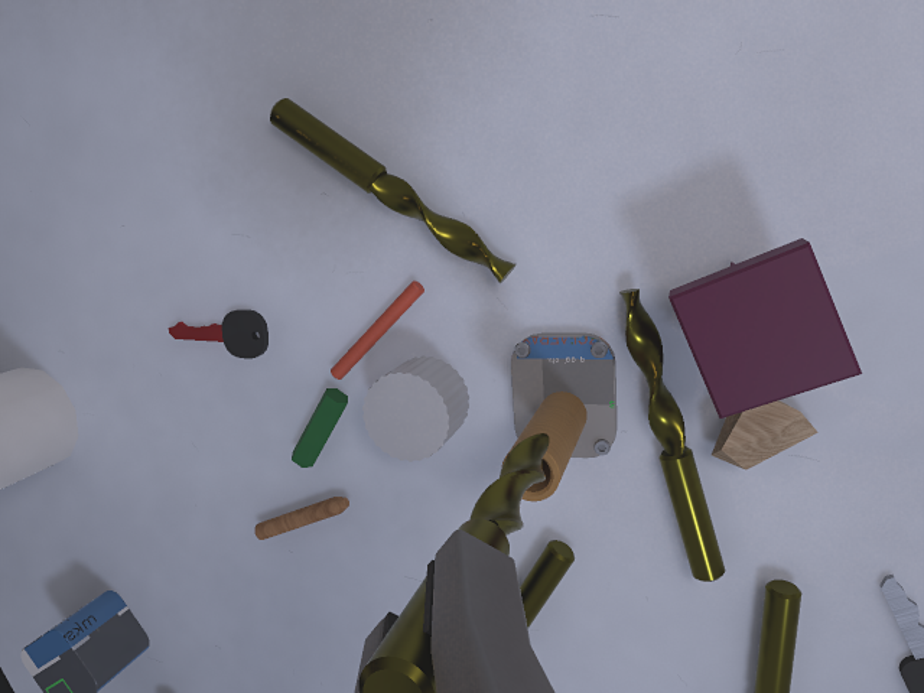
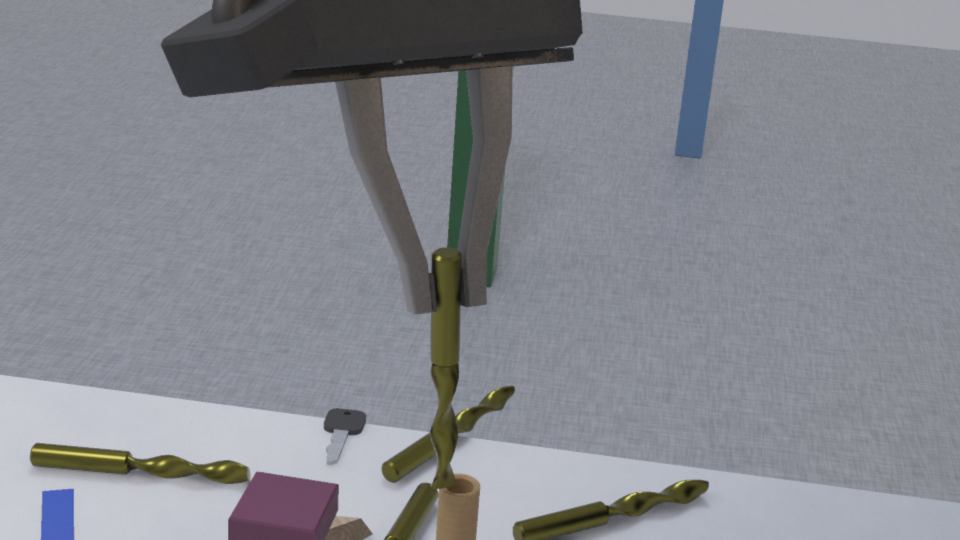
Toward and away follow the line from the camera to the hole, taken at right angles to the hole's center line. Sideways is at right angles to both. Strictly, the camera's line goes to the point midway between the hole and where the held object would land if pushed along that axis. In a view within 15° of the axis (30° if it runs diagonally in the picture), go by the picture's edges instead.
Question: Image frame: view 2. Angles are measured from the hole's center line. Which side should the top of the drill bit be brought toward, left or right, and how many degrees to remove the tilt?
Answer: Right, 2.5°
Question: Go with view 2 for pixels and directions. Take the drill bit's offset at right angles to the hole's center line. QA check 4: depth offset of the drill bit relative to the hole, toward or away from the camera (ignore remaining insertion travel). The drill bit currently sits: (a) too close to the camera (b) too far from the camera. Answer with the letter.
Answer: a
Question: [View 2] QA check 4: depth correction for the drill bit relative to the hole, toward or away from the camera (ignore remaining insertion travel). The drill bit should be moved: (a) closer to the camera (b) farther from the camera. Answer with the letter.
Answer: b
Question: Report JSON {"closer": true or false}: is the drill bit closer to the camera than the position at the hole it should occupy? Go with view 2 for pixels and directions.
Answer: {"closer": true}
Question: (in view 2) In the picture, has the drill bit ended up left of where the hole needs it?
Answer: Yes
